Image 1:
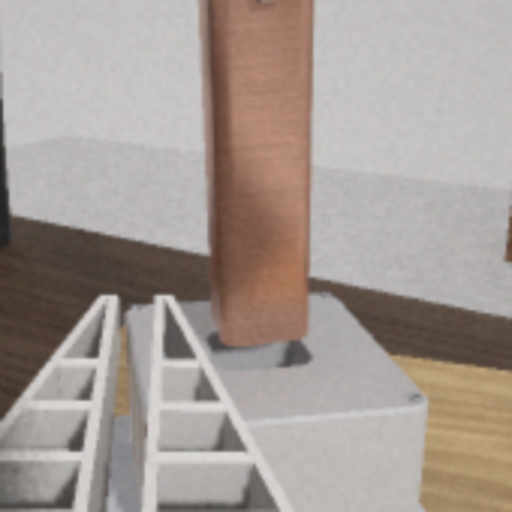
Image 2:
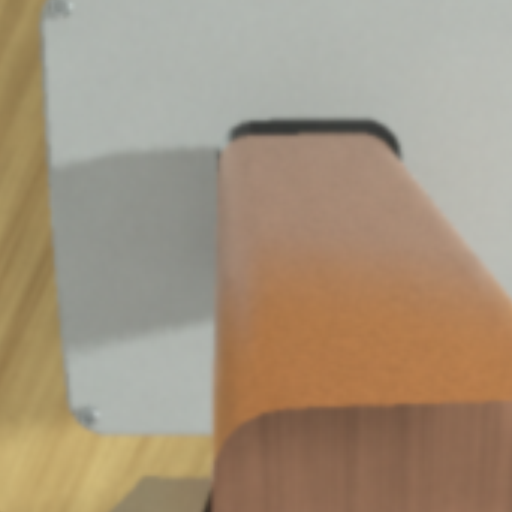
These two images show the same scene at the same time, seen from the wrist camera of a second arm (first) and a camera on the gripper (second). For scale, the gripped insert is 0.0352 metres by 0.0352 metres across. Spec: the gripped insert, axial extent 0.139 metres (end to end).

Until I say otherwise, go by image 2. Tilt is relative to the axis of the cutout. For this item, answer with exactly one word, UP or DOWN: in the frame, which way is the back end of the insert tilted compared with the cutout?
DOWN
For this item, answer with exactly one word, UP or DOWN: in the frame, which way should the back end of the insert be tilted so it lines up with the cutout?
UP
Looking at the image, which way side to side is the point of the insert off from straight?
Left
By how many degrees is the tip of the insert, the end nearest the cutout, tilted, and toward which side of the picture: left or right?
7° to the left
